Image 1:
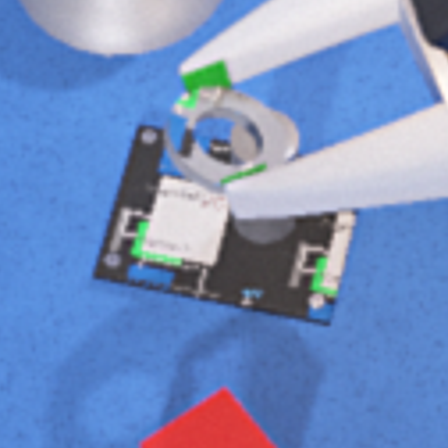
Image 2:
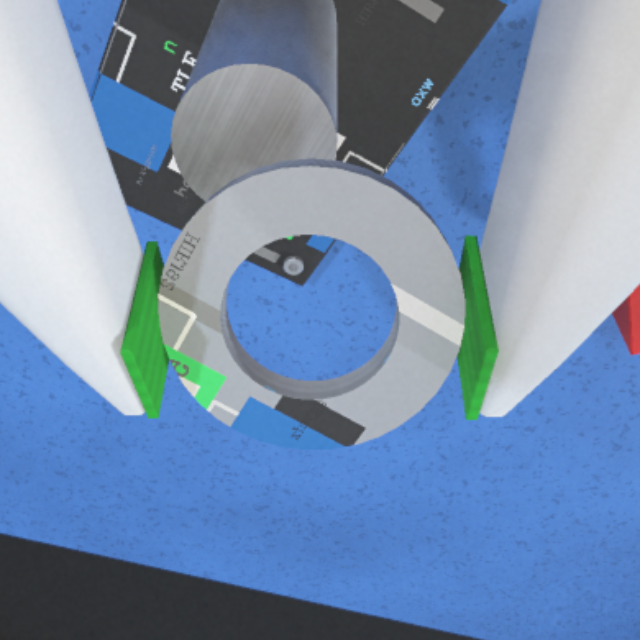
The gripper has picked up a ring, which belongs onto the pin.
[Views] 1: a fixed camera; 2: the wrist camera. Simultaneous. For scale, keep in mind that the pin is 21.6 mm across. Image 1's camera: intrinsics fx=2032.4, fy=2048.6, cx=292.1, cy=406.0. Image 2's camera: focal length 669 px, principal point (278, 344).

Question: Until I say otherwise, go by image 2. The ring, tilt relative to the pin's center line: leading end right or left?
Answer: right

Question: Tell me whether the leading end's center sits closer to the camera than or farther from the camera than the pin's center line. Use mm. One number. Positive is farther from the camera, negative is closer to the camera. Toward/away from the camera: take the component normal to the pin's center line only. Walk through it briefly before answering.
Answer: Image 2: leading end at (310, 306), pin at (253, 147)
Image 1: leading end at (223, 146), pin at (264, 137)
Let g be the gap along the axis, d the offset away from image 2's camera, and s the offset to the right in image 2
s ≈ 9.5 mm
In image 2 it looks 18.0 mm out along the axis: 0.46 g + 0.88 d - 0.1 s = 18.0
In image 1 it looks -2.7 mm out along the axis: 0.55 g - 0.15 d - 0.82 s = -2.7
Solving: g = 13.2 mm, d = 14.6 mm
=> 14.6

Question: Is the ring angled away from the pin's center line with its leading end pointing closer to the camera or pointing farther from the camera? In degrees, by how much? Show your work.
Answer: If it were straight, the ring would be seen about 40° from end-on
It's seen about 22° from end-on
Its tail end leans 40 - 22 = 18° closer to the camera, so its leading end points farther from the camera
=> farther, 18°

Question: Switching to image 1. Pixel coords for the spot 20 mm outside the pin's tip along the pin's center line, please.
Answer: (264, 101)

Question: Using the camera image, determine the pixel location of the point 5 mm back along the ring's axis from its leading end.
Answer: (228, 136)

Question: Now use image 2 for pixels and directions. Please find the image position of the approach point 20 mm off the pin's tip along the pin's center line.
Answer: (237, 235)

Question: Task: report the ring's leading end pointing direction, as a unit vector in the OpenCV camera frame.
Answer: [0.08, -0.42, 0.90]

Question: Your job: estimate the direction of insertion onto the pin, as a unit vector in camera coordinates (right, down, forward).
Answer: [0.06, -0.69, 0.72]

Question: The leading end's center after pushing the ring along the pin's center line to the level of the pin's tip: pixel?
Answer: (313, 246)

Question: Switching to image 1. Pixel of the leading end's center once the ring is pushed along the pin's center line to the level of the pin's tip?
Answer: (224, 170)
